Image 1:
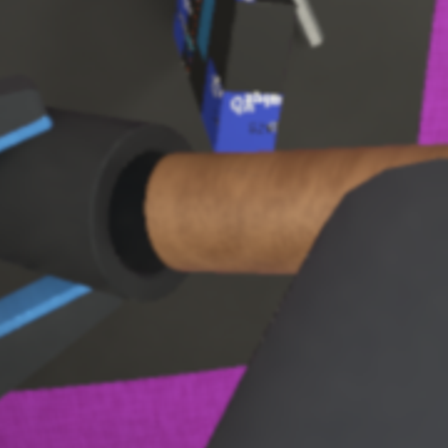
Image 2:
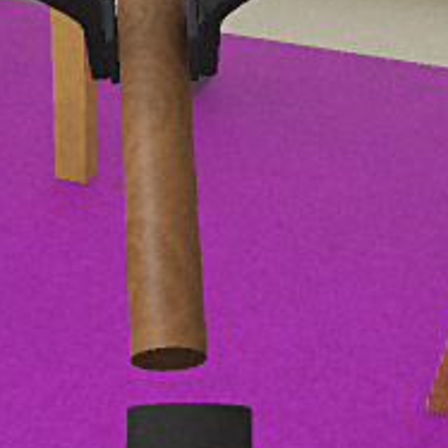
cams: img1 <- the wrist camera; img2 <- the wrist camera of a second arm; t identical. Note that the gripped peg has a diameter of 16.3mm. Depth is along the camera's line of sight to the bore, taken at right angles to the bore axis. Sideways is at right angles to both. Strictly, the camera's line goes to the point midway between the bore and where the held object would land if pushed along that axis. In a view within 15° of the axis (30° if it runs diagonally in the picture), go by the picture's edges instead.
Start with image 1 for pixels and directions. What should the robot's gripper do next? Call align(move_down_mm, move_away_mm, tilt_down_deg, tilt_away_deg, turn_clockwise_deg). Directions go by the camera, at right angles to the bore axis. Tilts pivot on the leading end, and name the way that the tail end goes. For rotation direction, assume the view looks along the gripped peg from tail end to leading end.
align(1.1, 5.4, 8, -5, 0)
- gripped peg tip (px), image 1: (180, 211)
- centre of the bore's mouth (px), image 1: (153, 214)
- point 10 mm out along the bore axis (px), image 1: (202, 224)
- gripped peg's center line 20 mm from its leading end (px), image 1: (300, 211)
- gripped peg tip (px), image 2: (168, 359)
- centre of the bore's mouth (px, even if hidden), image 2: (189, 408)
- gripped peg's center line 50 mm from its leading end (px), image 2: (158, 150)
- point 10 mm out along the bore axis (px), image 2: (189, 362)
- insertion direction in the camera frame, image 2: [0.00, 1.00, -0.09]
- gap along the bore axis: 10.1 mm
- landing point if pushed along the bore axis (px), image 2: (168, 407)
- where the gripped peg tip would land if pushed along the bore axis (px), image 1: (130, 201)
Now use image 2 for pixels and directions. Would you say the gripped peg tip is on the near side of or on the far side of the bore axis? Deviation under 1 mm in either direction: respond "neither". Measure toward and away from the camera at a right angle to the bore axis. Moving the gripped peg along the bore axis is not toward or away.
near side
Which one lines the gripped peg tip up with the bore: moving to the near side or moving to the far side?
far side
